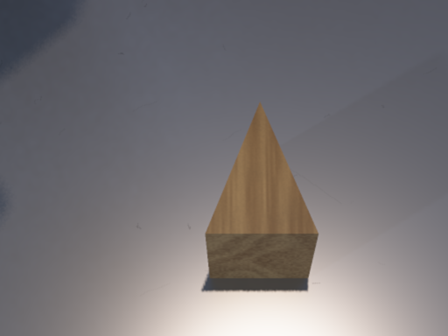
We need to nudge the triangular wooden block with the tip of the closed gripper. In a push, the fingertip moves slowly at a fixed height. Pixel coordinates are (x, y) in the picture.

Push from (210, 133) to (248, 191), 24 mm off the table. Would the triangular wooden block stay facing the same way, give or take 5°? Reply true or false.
false
